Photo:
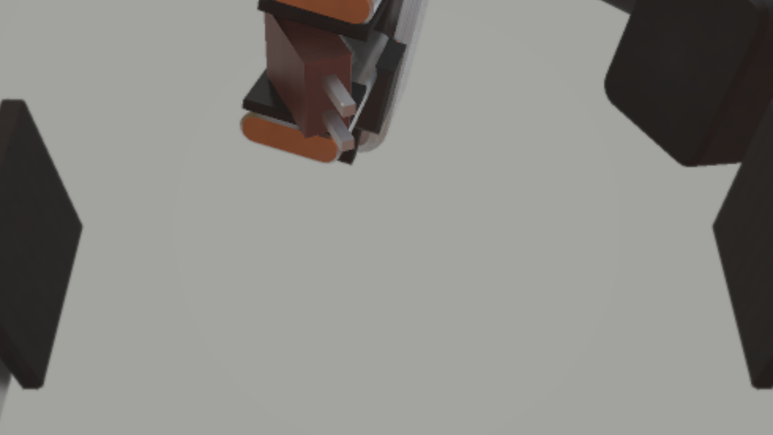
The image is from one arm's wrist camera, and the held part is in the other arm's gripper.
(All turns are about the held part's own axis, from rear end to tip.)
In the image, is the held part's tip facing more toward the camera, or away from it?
Toward
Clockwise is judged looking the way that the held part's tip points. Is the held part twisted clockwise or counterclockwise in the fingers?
Clockwise
